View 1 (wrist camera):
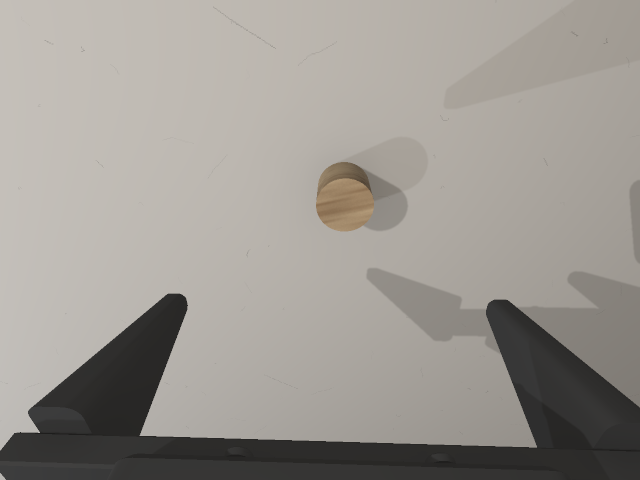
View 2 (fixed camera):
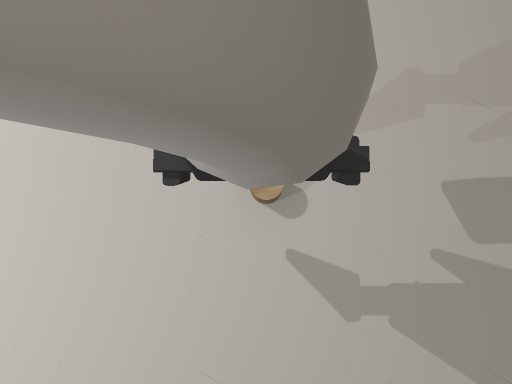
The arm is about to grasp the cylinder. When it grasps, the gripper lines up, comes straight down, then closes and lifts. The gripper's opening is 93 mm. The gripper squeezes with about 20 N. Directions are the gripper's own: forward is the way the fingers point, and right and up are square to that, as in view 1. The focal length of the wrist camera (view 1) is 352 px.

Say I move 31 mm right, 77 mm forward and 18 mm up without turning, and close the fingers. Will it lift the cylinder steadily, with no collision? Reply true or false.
false
